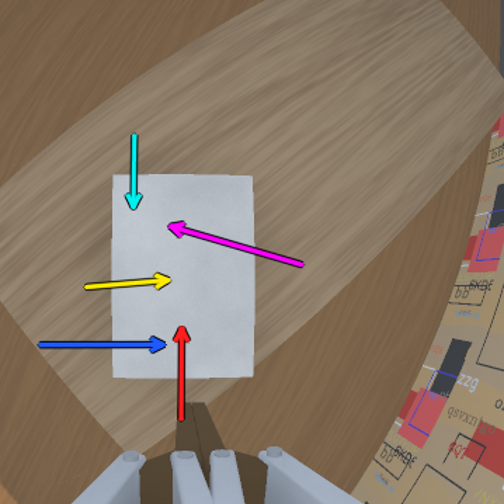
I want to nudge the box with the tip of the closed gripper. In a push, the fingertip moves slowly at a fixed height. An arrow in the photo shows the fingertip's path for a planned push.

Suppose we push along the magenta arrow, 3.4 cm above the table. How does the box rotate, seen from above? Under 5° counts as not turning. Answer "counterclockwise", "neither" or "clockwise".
counterclockwise
